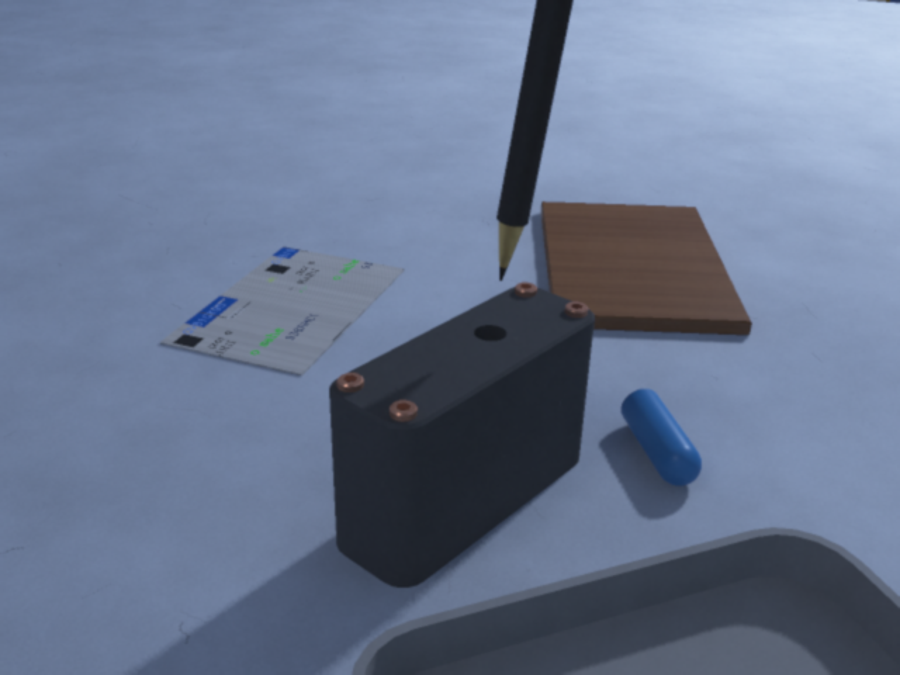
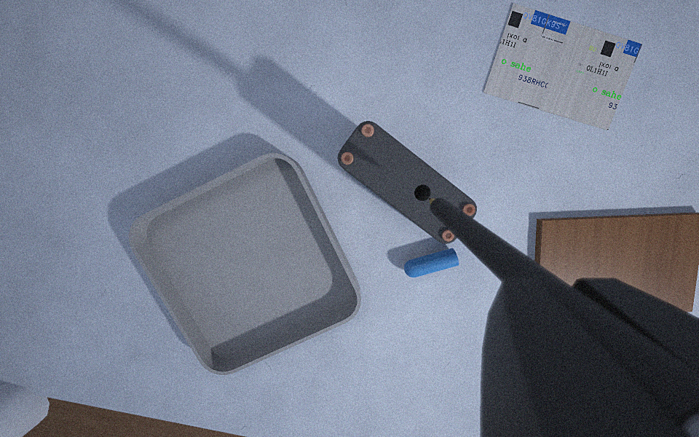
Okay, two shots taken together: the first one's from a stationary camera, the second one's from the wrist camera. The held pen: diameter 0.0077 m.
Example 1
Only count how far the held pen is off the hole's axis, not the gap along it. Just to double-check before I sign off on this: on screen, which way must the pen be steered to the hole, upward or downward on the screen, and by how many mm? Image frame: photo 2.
Upward, 2 mm
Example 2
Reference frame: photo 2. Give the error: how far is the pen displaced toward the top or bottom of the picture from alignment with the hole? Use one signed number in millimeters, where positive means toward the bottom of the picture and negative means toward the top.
+2 mm
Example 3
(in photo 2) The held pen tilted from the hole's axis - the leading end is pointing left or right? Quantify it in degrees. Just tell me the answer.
Right, 1°
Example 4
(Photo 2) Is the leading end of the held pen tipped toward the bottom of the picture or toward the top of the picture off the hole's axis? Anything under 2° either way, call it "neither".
Up
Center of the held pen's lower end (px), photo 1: [500, 280]
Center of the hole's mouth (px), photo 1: [490, 333]
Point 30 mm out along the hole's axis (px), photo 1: [495, 222]
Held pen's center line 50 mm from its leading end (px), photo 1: [539, 79]
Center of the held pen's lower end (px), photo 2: [429, 199]
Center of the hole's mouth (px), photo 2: [422, 192]
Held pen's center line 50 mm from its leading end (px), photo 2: [470, 233]
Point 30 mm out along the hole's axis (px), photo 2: [440, 197]
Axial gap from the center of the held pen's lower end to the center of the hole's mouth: 15 mm
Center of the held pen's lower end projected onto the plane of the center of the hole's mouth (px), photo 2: [421, 196]
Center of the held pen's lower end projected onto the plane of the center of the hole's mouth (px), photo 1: [497, 334]
